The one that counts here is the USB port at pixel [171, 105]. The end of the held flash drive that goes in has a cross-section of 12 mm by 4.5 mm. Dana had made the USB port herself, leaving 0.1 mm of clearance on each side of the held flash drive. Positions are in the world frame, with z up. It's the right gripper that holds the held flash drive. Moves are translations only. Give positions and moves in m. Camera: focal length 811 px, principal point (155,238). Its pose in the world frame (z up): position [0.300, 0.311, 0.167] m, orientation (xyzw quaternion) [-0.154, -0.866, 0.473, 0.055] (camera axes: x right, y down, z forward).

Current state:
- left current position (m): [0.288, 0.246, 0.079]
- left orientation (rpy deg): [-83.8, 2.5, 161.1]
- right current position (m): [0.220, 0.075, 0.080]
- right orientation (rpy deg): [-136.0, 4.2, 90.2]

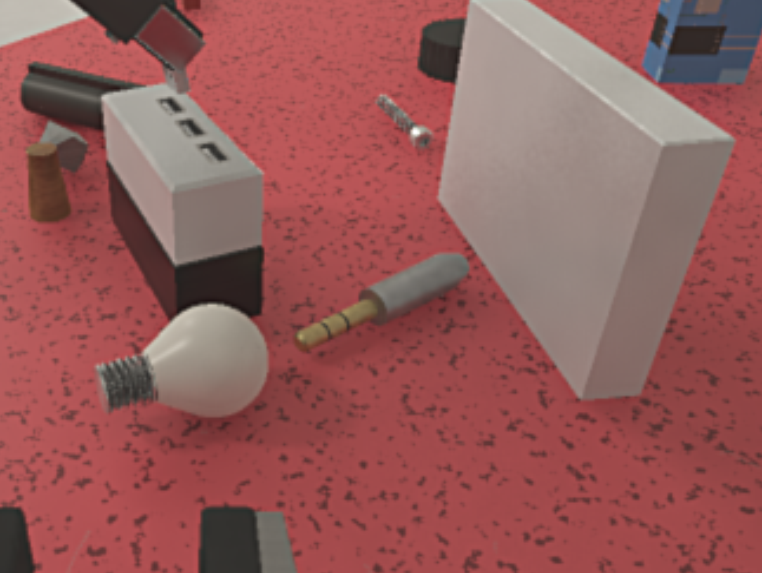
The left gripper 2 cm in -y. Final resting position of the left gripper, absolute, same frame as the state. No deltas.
[0.288, 0.226, 0.079]
